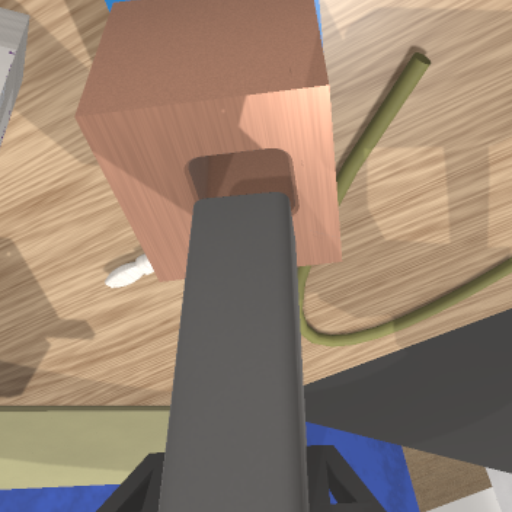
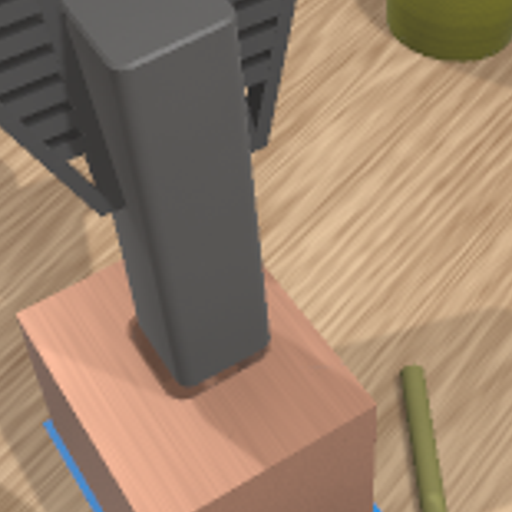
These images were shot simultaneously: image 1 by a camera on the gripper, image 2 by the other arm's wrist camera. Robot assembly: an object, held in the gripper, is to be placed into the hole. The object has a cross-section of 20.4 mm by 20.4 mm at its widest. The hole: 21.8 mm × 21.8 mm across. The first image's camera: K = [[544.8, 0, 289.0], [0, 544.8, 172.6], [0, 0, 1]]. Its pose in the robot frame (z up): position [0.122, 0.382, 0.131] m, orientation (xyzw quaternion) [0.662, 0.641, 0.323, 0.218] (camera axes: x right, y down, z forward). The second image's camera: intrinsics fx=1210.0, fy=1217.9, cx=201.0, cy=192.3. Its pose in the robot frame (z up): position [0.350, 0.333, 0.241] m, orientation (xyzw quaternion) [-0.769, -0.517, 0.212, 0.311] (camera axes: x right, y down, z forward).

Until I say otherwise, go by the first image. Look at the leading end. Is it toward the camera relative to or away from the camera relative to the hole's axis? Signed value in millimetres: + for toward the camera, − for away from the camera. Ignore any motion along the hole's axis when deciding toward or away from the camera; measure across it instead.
-3.8
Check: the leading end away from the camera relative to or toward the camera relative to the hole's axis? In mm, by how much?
3.8 mm away
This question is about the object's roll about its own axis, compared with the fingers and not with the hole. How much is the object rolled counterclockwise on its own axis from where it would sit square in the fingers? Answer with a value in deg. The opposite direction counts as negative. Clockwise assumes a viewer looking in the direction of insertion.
4
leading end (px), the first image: [246, 224]
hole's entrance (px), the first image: [244, 189]
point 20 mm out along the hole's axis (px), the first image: [244, 263]
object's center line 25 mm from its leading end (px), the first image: [244, 327]
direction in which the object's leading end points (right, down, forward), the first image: [-0.04, -0.72, 0.70]
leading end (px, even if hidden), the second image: [204, 330]
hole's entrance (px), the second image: [197, 337]
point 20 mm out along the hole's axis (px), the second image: [188, 275]
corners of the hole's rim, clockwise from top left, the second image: [124, 324], [216, 276], [272, 349], [177, 402]
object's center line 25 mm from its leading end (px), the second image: [189, 251]
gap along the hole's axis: 6.8 mm
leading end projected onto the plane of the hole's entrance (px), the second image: [206, 350]
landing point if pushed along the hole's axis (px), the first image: [246, 201]
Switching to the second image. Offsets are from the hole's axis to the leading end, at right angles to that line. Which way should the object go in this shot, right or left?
It should go left.
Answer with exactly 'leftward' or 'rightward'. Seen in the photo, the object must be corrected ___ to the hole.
leftward
